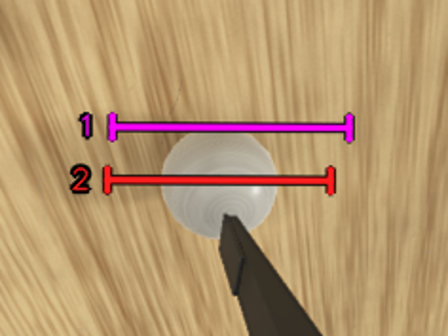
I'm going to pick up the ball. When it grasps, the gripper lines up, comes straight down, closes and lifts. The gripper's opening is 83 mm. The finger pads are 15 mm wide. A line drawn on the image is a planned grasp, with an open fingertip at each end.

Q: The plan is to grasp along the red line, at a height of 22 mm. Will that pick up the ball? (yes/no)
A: yes
